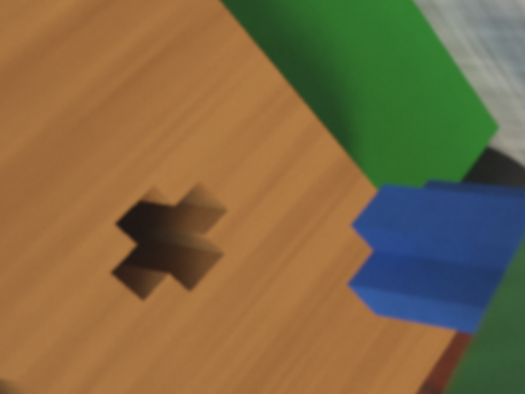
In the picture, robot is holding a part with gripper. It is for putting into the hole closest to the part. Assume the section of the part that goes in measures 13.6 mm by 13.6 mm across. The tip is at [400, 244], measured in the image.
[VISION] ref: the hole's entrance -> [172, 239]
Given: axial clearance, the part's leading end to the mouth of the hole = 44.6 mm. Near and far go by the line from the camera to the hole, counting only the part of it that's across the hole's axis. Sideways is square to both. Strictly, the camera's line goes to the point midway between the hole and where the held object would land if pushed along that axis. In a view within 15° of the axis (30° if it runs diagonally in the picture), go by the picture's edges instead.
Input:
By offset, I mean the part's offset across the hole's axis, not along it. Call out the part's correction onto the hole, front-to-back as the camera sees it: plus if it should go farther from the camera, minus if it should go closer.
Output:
+5 mm
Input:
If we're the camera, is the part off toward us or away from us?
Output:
toward us
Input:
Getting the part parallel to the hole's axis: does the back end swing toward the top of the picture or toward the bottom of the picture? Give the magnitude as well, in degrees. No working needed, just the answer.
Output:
Down, 1 degree
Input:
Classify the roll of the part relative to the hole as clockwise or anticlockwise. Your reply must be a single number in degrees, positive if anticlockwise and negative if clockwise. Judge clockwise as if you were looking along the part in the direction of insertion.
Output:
0
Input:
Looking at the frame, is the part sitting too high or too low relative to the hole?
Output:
Too high
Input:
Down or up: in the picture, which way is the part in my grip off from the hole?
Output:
up
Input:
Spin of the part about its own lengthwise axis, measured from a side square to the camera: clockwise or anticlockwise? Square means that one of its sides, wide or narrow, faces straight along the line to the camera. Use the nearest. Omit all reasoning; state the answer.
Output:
Clockwise
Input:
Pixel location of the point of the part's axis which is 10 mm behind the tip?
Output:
[469, 254]
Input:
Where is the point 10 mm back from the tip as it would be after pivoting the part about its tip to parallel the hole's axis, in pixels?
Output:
[472, 256]
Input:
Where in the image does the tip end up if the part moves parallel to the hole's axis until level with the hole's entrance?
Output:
[142, 203]
